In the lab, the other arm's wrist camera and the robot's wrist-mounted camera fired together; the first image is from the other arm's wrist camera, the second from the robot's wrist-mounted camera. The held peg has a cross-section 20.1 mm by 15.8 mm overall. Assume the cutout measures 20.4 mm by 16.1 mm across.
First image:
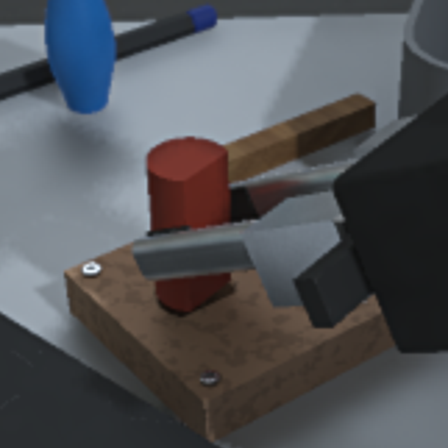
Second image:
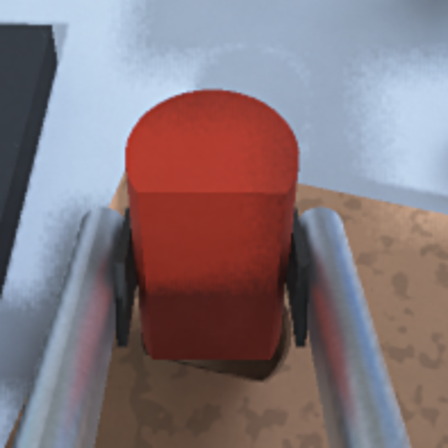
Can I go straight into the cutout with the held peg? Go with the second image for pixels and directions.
No. Turn the held peg 15° clockwise, as seen from its back end. Shift the held peg 0.8 mm right. Then guide it straight in.
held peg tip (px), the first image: (194, 287)
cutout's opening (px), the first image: (195, 292)
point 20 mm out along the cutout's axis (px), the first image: (191, 228)
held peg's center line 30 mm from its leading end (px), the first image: (189, 188)
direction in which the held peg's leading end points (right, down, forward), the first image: [0.00, 0.76, 0.65]
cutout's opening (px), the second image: (216, 328)
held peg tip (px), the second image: (211, 322)
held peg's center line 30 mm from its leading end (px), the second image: (211, 197)
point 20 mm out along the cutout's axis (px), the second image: (217, 250)
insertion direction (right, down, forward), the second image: [0.00, 0.72, 0.70]
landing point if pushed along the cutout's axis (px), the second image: (211, 330)
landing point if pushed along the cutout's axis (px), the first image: (194, 293)
